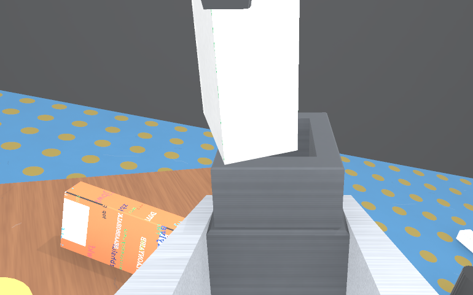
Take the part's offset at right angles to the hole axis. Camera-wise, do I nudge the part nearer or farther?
farther

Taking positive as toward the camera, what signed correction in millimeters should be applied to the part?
-27.8 mm

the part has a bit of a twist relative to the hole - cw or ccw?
ccw

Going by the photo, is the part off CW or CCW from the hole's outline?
It's off 19.7° CCW.

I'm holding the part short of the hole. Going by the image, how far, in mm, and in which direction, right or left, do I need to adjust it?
5.7 mm, right

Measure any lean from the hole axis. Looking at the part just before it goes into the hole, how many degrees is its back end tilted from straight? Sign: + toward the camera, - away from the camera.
+7.0°

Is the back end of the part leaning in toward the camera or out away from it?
toward
